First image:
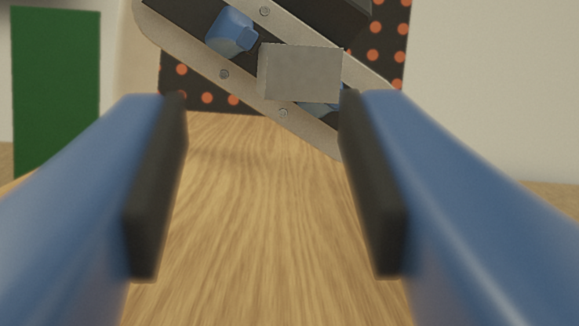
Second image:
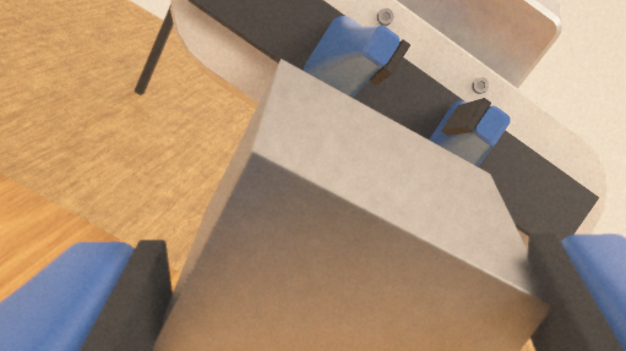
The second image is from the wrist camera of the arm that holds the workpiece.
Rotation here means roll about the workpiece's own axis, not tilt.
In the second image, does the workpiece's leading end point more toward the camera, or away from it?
Away
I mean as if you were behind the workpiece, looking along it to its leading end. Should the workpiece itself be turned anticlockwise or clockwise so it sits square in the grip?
Anticlockwise
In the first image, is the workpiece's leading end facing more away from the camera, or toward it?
Toward
